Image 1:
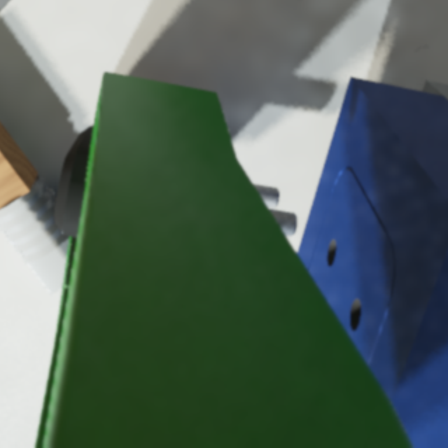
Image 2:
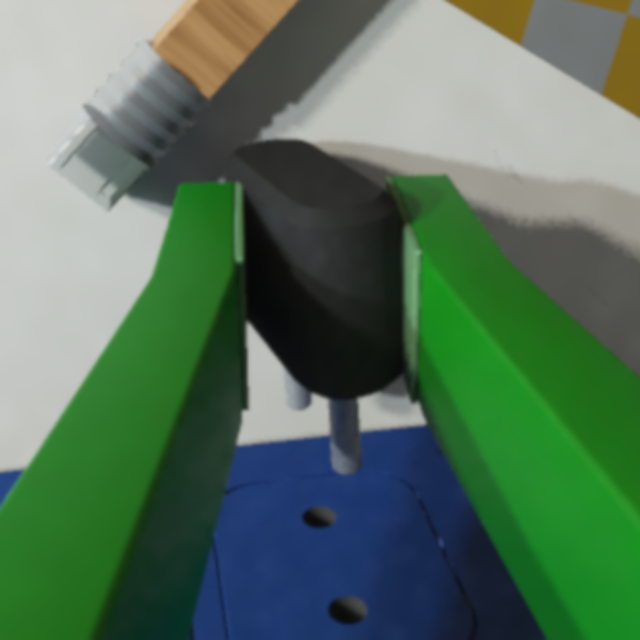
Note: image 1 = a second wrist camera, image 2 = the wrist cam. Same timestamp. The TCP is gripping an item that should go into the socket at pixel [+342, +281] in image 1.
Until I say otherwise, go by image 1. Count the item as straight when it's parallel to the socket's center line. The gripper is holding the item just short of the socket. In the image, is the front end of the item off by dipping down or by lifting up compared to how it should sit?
up
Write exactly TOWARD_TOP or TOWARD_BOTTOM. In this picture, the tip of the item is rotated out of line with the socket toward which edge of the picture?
TOWARD_TOP
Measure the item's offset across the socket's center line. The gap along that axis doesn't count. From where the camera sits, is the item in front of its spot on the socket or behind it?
behind
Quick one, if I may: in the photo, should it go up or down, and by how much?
Down, 10.4 mm
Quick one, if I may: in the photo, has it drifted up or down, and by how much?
Up, 10.4 mm
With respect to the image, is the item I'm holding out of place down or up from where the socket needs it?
up
